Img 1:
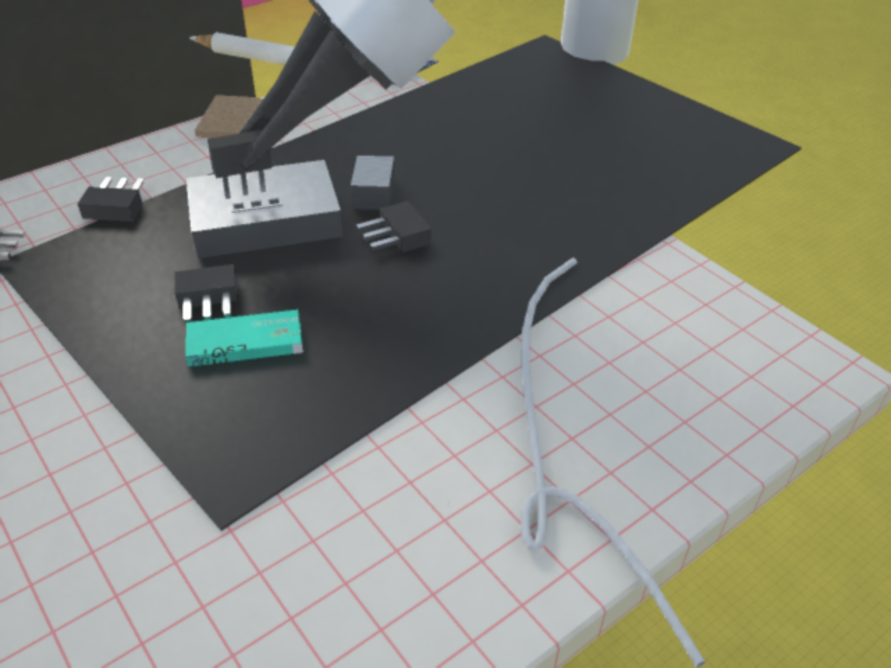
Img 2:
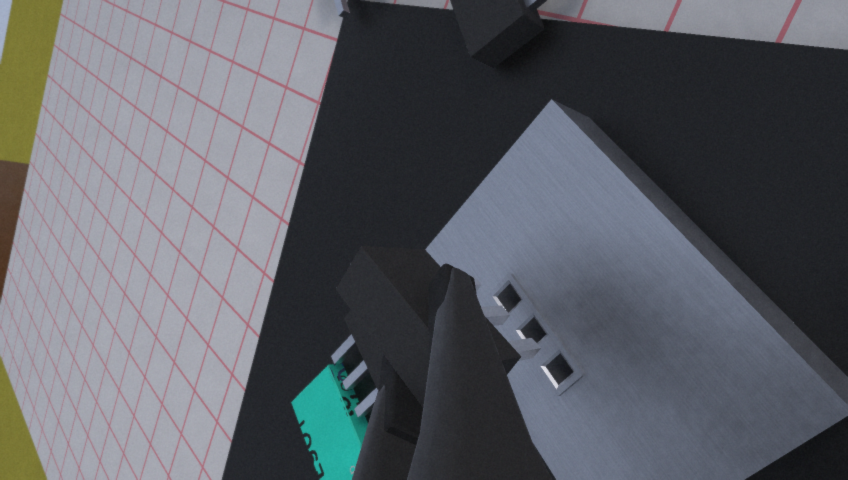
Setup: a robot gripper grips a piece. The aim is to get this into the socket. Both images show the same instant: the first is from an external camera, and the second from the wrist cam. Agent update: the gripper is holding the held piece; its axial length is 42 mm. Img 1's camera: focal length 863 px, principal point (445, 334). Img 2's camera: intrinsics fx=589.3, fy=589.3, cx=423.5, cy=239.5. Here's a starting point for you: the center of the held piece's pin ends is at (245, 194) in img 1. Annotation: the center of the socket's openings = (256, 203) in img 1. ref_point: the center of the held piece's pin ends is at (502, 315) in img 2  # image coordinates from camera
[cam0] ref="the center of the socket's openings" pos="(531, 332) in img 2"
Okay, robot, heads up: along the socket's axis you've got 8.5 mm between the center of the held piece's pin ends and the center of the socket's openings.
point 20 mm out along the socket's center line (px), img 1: (252, 178)
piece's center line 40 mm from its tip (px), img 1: (238, 141)
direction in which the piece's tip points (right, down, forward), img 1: [-0.04, 0.73, 0.68]
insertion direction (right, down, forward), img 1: [-0.01, 0.73, 0.68]
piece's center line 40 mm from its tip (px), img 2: (398, 324)
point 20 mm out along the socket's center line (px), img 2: (488, 336)
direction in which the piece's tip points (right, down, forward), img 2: [0.66, 0.05, 0.75]
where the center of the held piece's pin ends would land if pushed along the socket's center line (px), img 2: (519, 314)
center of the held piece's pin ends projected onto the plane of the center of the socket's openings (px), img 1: (247, 204)
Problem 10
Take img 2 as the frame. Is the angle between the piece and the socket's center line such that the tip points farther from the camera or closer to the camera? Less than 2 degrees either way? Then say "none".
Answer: none
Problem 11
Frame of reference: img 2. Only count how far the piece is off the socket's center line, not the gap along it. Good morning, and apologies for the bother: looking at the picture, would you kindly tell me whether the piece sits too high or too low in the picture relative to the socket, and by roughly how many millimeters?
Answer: Too high, by 5.0 mm
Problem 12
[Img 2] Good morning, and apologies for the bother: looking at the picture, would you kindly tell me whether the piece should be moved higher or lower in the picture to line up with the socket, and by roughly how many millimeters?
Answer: Lower, by 5.0 mm
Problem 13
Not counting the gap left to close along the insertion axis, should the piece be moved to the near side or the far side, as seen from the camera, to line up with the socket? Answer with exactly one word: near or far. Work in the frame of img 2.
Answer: near
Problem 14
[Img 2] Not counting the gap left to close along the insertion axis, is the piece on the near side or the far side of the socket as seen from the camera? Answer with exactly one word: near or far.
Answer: far
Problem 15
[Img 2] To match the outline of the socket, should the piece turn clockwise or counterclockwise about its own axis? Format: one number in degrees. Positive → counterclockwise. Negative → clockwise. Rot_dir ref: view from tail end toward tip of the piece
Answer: -7.8
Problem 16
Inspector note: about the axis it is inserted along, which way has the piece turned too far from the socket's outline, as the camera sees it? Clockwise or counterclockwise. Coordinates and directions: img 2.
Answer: counterclockwise
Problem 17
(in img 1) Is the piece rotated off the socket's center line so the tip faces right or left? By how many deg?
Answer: left, 1.8 degrees
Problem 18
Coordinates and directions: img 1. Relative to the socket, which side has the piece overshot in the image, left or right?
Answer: Left
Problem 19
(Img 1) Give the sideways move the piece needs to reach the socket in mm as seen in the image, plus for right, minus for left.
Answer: +6.0 mm
